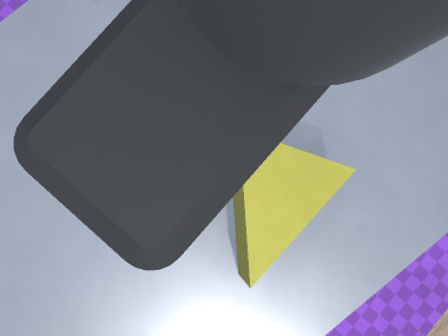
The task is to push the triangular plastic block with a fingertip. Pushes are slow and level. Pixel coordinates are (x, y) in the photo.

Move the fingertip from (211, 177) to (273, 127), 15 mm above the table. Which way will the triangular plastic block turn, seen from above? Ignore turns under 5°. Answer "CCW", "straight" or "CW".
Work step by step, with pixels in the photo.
In the photo, it goes mostly right.
The center of mass is at (273, 194).
The push's line passes above the center of mass.
Pushing right, above the center of mass, turns it clockwise.
Answer: CW
